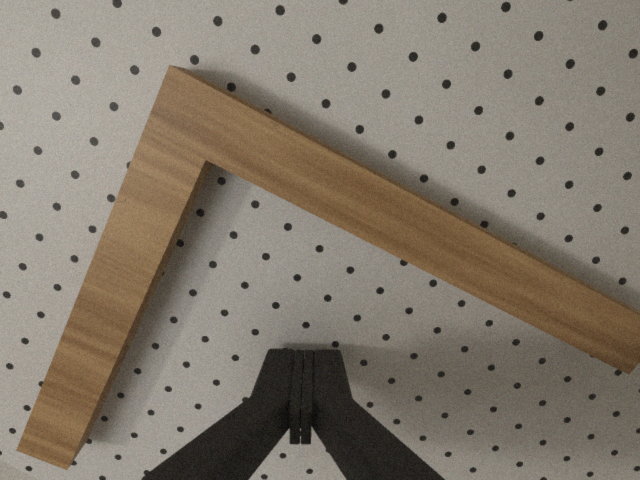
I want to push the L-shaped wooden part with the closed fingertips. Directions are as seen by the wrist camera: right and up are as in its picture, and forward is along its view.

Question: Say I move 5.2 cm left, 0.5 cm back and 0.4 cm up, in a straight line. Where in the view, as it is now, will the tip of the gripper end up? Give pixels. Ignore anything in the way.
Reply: (113, 354)

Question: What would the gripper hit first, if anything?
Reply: The L-shaped wooden part

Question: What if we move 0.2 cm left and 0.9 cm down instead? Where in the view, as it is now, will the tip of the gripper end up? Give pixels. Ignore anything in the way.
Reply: (297, 396)

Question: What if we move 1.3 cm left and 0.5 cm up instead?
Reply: (257, 347)

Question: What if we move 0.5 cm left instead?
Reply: (287, 364)
